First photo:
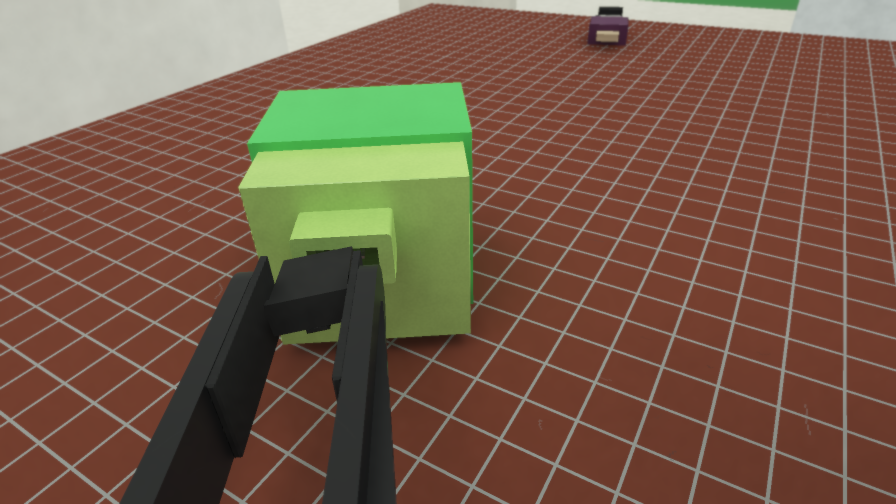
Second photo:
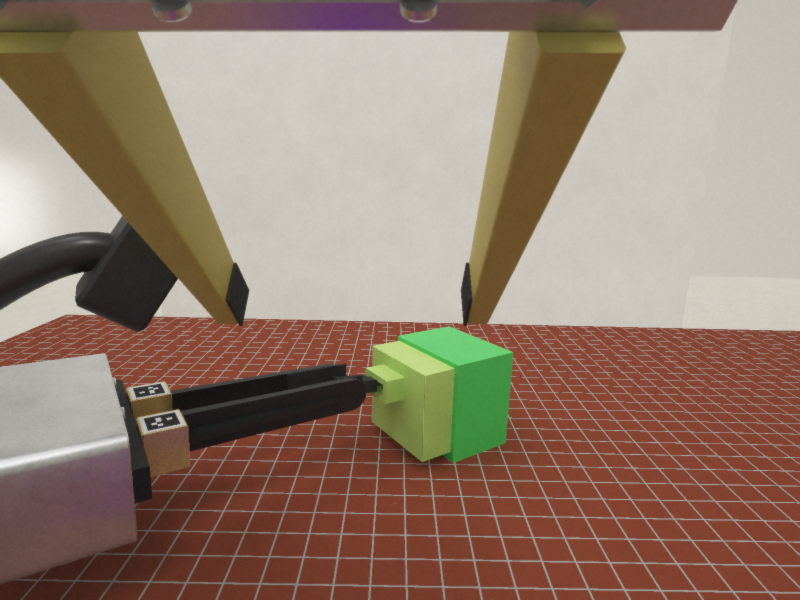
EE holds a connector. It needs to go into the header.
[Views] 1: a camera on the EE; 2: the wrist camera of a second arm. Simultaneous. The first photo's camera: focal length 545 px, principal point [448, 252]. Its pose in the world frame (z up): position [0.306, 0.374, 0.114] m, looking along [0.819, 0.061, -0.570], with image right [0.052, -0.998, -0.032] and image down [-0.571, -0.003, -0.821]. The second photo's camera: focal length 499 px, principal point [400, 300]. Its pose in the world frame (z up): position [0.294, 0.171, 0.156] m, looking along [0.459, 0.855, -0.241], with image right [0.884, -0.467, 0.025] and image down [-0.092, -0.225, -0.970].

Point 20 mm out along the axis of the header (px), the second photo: [343, 393]
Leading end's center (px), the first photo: [322, 265]
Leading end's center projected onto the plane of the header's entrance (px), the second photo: [371, 382]
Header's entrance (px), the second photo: [375, 385]
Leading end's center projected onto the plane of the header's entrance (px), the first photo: [322, 262]
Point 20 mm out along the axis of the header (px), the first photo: [333, 320]
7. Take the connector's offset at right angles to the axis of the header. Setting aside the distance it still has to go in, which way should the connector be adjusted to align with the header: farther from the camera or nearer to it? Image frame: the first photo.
Nearer
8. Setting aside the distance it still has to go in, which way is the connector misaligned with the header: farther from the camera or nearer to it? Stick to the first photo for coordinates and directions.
Farther
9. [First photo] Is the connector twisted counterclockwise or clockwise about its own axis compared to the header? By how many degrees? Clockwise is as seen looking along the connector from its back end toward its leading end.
7.8° counterclockwise
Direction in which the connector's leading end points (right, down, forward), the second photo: [0.79, 0.02, 0.62]
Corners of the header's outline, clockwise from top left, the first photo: [306, 251], [377, 247], [380, 272], [311, 276]
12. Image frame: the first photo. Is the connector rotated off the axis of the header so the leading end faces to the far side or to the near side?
Far side
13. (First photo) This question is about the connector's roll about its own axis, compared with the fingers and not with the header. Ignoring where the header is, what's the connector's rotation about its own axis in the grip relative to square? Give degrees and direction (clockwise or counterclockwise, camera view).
8.0° counterclockwise
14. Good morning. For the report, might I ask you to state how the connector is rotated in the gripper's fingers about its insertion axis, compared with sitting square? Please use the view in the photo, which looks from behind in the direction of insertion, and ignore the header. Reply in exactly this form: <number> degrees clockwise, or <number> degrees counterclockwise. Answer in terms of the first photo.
8.0 degrees counterclockwise
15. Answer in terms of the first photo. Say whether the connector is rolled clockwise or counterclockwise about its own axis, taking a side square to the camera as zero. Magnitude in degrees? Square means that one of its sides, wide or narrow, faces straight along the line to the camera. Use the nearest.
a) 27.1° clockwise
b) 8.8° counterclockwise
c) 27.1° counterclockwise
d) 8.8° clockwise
c
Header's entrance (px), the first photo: [344, 262]
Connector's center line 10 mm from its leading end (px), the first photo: [317, 287]
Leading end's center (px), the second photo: [369, 382]
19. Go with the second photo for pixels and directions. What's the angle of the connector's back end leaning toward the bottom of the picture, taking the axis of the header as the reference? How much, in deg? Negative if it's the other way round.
-6.1
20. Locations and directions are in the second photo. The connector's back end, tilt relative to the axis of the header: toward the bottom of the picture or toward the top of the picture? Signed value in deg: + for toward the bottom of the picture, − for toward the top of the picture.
-6.1
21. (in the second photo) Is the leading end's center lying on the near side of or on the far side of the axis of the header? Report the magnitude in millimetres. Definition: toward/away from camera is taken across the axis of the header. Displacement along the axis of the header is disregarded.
4.2 mm to the far side
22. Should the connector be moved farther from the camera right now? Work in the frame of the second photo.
No
